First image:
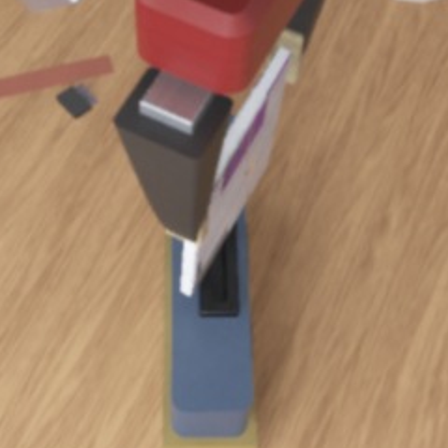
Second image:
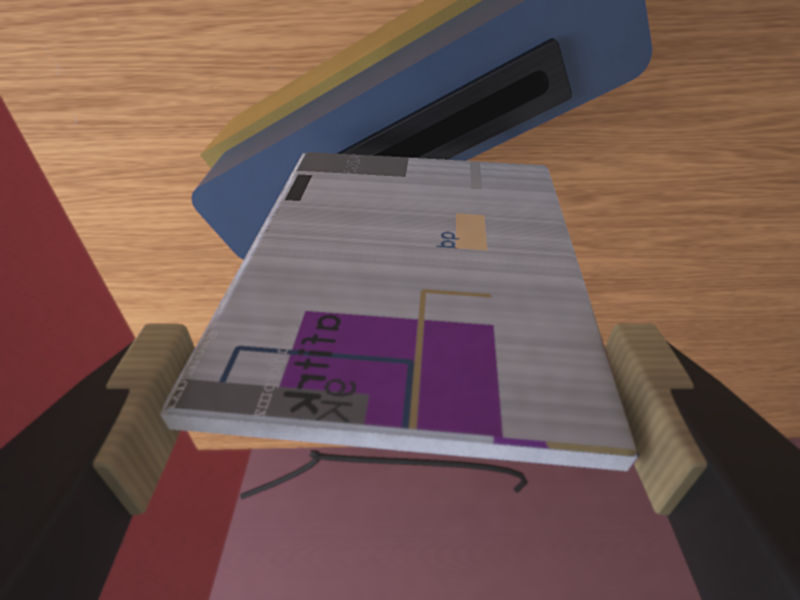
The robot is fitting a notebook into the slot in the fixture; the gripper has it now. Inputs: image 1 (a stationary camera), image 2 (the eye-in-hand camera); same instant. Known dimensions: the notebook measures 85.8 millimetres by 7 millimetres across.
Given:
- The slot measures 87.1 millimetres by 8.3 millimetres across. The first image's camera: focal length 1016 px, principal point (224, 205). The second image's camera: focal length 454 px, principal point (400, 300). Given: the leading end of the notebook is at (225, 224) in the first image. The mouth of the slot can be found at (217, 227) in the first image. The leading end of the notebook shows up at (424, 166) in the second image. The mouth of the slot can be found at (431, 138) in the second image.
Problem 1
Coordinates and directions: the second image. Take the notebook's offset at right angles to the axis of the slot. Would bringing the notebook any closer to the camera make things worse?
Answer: No

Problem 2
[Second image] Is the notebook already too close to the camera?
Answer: No

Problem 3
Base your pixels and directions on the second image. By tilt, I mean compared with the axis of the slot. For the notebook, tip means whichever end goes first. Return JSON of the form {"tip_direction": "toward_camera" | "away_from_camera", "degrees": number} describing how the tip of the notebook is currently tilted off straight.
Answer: {"tip_direction": "toward_camera", "degrees": 3}

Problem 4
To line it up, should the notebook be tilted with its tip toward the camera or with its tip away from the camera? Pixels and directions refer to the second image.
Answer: Tilt it 3° with its tip away from the camera.

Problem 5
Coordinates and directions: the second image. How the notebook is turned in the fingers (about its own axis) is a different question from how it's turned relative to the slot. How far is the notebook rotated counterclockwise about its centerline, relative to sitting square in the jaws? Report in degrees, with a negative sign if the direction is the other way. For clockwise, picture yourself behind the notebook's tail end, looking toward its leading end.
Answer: -1

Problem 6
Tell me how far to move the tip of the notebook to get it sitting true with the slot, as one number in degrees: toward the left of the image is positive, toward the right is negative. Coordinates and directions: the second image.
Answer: 6°

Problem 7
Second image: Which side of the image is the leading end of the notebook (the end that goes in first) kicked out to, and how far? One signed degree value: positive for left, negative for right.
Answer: -6°

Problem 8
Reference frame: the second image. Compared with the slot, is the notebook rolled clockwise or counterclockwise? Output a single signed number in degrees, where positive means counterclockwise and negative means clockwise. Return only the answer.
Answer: -29

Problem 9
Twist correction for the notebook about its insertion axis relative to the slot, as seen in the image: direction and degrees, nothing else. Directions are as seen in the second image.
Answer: counterclockwise 29°
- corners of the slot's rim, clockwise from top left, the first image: (208, 160), (223, 160), (227, 301), (211, 301)
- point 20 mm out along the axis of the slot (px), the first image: (219, 208)
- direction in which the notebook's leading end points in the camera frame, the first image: [-0.06, 0.42, 0.91]
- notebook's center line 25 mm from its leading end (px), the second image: (419, 204)
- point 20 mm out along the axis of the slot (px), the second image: (434, 159)
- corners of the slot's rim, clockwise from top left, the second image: (326, 180), (542, 67), (549, 91), (338, 197)
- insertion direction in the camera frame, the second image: [0.00, -0.63, 0.77]
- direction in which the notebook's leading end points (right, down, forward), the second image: [0.09, -0.68, 0.73]
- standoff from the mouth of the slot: 12.6 mm
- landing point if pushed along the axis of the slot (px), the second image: (422, 153)
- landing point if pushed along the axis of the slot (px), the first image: (224, 236)
